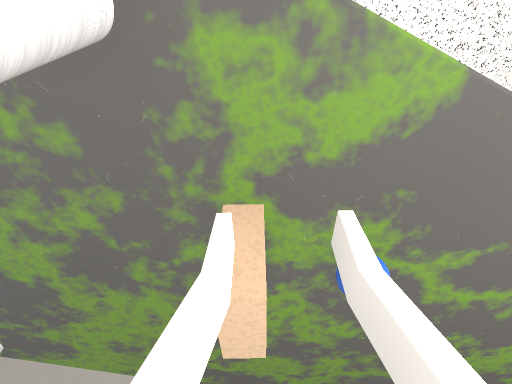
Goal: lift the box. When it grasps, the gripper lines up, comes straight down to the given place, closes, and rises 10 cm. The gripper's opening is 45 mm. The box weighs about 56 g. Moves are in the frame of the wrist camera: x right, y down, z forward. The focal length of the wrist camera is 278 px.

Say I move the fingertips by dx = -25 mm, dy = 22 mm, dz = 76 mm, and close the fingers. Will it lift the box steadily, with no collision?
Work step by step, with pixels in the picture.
Open fingertips: (206, 246) and (268, 245)
Their height above the table: 37 mm
Way in: clear.
The fingers overlap it by 46 mm from their tips.
Width at the pads: 33 mm
Once gripped, the pads press on it head-on.
Weight: about 56 g
Center of mass: (243, 279), 37 mm horizontally from the middle of where it's gripped
The pads can hold that.
Answer: Yes.
